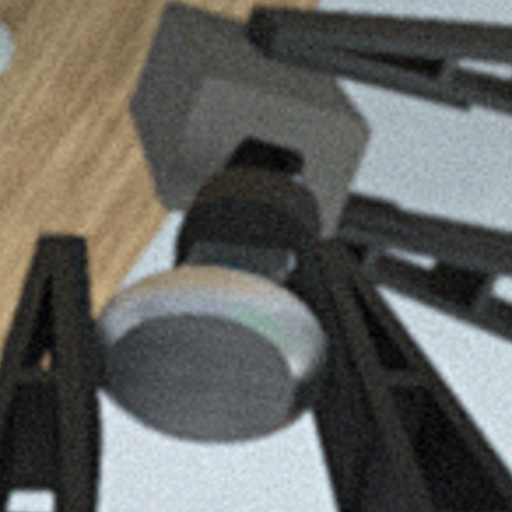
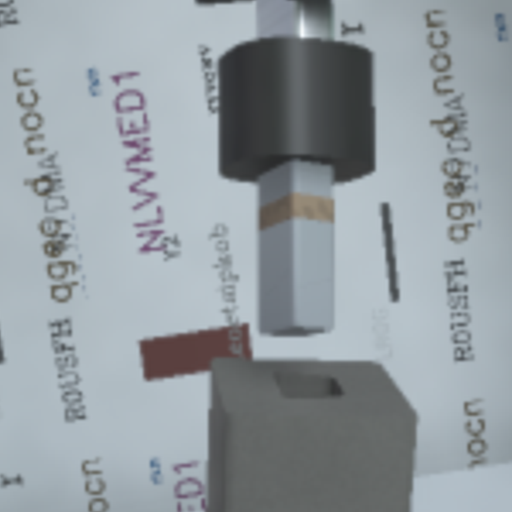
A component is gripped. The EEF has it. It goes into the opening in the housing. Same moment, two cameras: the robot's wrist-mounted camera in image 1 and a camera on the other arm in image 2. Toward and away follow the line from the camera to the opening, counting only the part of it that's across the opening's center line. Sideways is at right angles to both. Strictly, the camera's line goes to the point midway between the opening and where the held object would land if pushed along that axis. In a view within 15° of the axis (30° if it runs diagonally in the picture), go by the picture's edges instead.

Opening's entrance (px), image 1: (266, 166)
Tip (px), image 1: (270, 191)
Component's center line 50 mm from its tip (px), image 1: (221, 322)
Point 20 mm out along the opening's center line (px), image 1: (294, 222)
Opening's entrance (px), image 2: (308, 385)
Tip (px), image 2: (298, 332)
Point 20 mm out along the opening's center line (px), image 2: (316, 208)
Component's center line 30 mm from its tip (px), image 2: (295, 70)
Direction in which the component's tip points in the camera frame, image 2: [0.00, 1.00, 0.05]
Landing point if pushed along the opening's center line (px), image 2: (295, 385)
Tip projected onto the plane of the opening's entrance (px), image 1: (262, 175)
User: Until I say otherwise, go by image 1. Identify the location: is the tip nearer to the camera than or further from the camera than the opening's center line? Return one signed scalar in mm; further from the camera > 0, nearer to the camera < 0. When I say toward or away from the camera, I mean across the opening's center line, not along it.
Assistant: 1
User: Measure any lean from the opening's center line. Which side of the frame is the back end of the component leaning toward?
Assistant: Left
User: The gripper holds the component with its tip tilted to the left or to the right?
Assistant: The tip is tilted to the right.
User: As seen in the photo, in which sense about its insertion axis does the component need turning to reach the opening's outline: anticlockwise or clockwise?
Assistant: clockwise
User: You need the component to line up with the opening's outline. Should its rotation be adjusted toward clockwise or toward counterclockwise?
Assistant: It should be adjusted toward clockwise.
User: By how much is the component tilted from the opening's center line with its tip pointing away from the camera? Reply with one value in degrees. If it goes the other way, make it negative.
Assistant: 13
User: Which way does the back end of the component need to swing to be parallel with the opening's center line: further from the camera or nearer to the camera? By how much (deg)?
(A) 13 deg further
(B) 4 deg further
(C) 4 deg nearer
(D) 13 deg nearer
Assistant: A
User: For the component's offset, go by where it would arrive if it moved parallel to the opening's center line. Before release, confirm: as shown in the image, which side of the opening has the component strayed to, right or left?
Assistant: Left
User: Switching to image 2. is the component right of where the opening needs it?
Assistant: no
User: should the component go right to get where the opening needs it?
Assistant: yes
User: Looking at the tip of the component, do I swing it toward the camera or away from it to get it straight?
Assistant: Away
